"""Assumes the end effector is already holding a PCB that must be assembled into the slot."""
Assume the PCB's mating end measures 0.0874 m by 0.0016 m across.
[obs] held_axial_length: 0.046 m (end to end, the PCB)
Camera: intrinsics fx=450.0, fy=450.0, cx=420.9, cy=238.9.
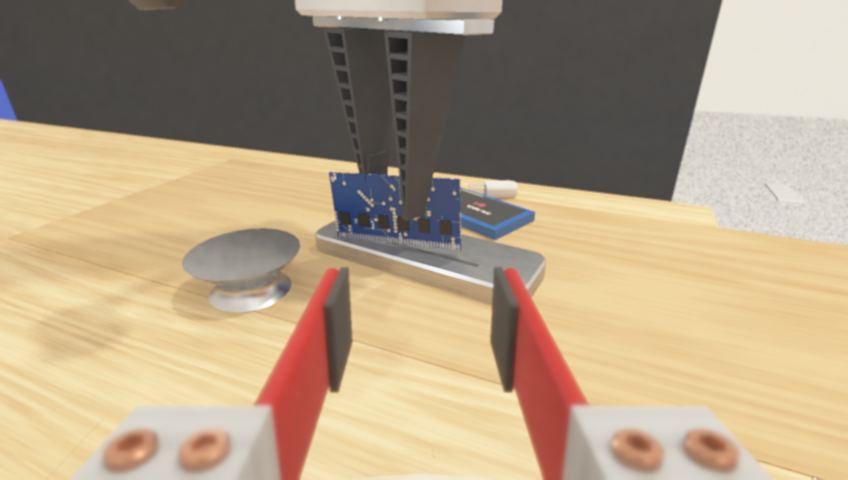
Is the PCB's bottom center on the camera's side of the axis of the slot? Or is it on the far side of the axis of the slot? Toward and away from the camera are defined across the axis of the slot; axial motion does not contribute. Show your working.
Bottom at [396, 242], slot at [415, 249]
Gap along the axis ≈ 2.4 mm
Pushed straight in, it lands at [396, 246]
Its miss has a component of 3.5 px away from the camera
Scale that way ≈ 0.7 px/mm
Offset = 3.5 / 0.7 = 5.0 mm
So: Far side

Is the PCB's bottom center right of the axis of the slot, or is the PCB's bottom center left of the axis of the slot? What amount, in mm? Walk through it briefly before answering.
Bottom at [396, 242], slot at [415, 249]
Gap along the axis ≈ 2.4 mm
Pushed straight in, it lands at [396, 246]
Its miss has a component of 18.4 px left
Scale that way ≈ 1.53 px/mm
Offset = 18.4 / 1.53 = 12.0 mm
So: Left, 12.0 mm

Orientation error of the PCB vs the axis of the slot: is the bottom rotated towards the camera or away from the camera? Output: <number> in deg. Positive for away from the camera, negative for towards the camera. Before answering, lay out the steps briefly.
If it were straight, the PCB would be seen about 63° from end-on
It's seen about 65° from end-on
Its top leans 65 - 63 = 2° away from the camera, so its bottom points towards the camera
So: -2

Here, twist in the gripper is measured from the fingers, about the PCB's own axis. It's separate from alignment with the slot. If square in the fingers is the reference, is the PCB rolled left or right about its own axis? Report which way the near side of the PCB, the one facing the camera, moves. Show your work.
Across its bottom, its midline runs from [341, 236] to [457, 249]
Square in the fingers, that would run from [358, 227] to [442, 262]
So it's rolled about 26° right
So: Right

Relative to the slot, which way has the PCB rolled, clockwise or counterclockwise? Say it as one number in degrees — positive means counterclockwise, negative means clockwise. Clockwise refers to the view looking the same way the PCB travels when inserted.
+10

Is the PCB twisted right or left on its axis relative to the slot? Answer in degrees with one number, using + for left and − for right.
-10

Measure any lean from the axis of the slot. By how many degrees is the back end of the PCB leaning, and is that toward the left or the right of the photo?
2°, toward the left.

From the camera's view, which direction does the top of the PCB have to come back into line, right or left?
Right
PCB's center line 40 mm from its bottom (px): [391, 184]
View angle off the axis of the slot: 62 degrees
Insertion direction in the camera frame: [0.01, 0.90, 0.44]
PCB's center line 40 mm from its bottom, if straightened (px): [394, 185]
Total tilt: 3 degrees
